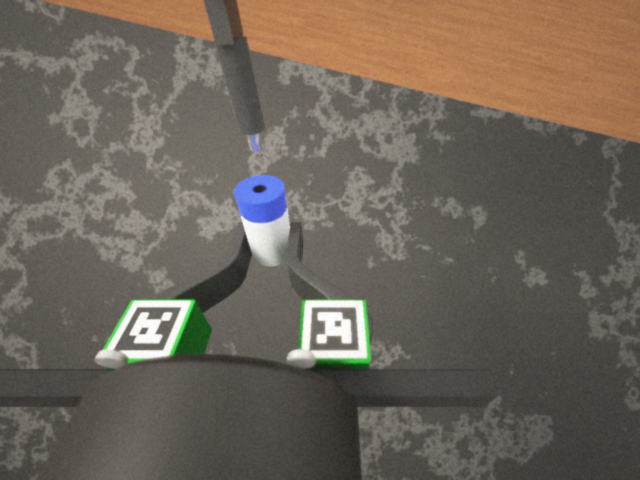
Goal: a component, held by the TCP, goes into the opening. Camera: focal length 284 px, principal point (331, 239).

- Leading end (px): (257, 148)
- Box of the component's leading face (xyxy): [250, 145, 263, 152]
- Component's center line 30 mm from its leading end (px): (230, 38)
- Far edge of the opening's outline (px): (258, 184)
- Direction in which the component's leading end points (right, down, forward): [0.03, 0.69, 0.72]
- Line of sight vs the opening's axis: 56°
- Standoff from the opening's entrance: 0.66 cm
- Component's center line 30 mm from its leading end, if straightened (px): (235, 37)
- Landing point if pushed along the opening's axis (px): (260, 167)

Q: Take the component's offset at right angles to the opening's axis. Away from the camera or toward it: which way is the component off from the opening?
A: away

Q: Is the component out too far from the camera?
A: Yes

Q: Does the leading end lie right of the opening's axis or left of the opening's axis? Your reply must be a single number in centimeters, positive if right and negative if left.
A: 0.18

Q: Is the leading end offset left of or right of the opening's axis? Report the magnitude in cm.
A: Right, 0.18 cm

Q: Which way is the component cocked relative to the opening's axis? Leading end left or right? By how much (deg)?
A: Right, 2°
